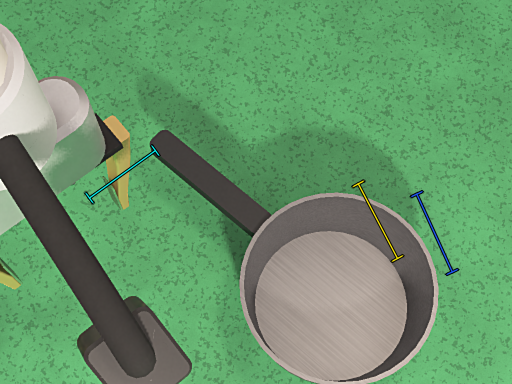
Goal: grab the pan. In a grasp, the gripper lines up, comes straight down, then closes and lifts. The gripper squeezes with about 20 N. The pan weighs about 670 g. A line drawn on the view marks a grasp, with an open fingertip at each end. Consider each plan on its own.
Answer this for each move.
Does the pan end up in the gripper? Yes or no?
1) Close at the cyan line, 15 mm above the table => No
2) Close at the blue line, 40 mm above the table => No
